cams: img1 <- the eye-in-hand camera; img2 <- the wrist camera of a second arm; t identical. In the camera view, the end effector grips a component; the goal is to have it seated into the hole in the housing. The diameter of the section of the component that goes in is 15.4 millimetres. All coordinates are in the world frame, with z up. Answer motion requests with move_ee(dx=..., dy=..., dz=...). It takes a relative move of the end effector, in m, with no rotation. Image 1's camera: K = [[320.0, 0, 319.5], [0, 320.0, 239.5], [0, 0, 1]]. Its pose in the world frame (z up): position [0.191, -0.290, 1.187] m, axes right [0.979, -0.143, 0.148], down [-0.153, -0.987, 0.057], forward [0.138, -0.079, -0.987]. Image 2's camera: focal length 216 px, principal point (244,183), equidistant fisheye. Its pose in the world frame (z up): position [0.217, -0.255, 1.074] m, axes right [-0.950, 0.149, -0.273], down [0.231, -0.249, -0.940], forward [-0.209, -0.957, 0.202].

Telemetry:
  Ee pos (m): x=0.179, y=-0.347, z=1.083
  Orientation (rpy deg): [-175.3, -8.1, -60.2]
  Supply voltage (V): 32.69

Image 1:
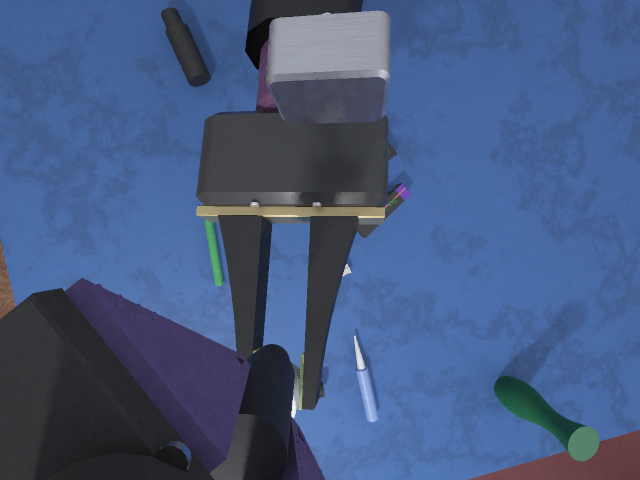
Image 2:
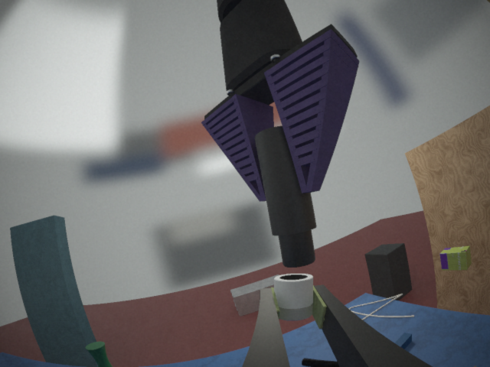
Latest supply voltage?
32.69 V
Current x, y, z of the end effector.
x=0.179, y=-0.347, z=1.083
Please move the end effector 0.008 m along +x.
move_ee(dx=0.008, dy=0.000, dz=0.000)
